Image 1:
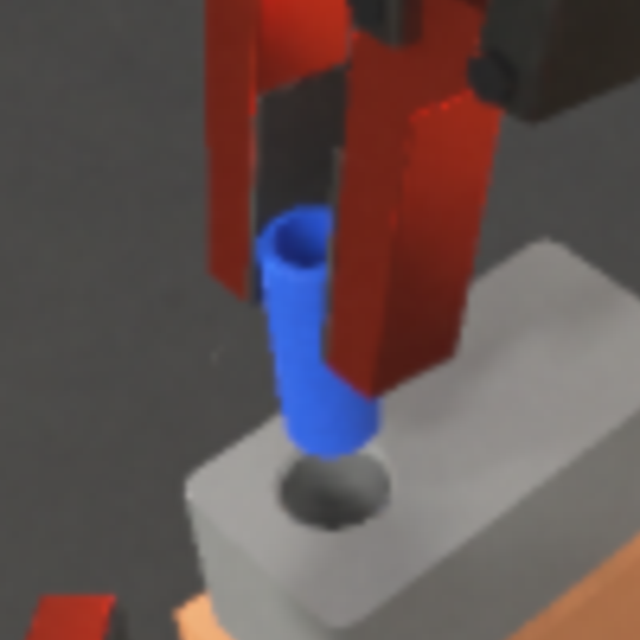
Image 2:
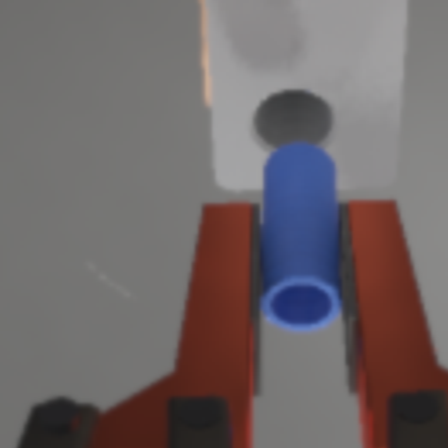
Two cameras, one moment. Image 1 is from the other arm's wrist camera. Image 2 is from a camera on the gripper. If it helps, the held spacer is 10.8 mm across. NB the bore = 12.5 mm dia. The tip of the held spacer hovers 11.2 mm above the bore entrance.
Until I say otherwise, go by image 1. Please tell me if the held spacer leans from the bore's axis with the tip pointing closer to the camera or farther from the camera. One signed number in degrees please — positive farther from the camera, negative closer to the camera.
-0.9
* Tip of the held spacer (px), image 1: (333, 419)
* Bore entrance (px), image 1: (334, 483)
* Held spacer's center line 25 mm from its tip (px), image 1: (312, 253)
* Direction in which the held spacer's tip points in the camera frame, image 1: [0.03, 0.69, 0.73]
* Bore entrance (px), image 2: (293, 124)
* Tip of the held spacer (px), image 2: (299, 171)
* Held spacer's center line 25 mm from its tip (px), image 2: (301, 295)
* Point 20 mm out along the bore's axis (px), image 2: (296, 214)
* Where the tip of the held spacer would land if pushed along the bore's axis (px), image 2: (298, 122)
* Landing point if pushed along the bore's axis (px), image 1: (341, 484)
